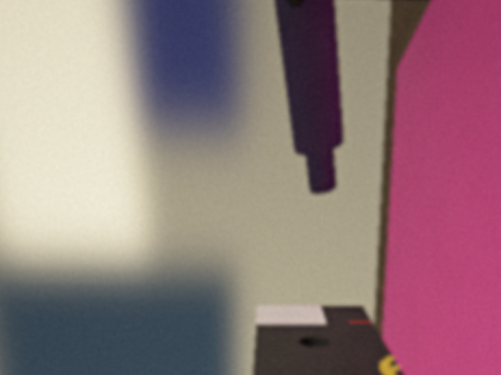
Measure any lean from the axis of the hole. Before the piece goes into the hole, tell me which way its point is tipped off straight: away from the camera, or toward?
Away
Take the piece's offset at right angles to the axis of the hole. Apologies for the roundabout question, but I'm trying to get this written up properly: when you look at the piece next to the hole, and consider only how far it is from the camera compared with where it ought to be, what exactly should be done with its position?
Move it closer to the camera
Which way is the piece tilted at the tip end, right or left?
Right
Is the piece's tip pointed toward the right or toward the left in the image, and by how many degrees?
Toward the right, 9°
